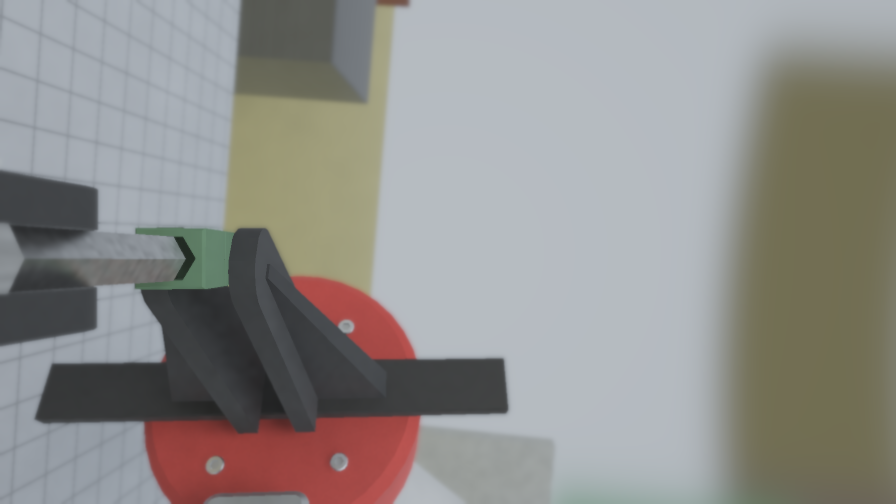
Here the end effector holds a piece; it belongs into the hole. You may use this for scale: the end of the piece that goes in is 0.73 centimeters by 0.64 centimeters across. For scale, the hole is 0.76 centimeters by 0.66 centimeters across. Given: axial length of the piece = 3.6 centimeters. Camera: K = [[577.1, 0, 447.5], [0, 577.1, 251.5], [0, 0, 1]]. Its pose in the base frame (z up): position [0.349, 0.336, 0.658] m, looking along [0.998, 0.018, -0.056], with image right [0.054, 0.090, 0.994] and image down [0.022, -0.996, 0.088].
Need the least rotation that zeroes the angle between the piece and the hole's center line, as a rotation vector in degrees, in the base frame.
[0, 9, -1]
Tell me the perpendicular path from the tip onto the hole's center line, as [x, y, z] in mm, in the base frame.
[0.0, 0.1, 0.0]
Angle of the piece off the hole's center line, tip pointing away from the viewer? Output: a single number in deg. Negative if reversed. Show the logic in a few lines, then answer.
Tip at (162, 258)
20 mm back along its center line: (59, 258)
If it were straight, that would be at (87, 259)
The difference has a component of 29.7 px away from the viewer
At about 9.54 px/mm, that's 29.7 / 9.54 = 3.1 mm
Its rear end leans asin(3.1 / 20) = 9° that way, so its tip points toward the viewer
Answer: -9
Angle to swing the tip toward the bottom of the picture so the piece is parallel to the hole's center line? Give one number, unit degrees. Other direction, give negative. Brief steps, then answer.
Tip at (162, 258)
20 mm back along its center line: (59, 258)
If it were straight, that would be at (87, 259)
The difference has a component of 0.6 px toward the top of the picture
At about 9.09 px/mm, that's 0.6 / 9.09 = 0.1 mm
Its rear end leans asin(0.1 / 20) = 0° that way
Answer: 0
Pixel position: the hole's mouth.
(169, 258)
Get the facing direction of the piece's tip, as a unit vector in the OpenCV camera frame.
[0.07, 0.01, 1.00]
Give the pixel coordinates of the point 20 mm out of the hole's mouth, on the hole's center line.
(99, 258)
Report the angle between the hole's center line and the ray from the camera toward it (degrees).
21°
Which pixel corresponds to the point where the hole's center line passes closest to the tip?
(162, 258)
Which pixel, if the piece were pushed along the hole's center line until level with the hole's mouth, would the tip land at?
(169, 258)
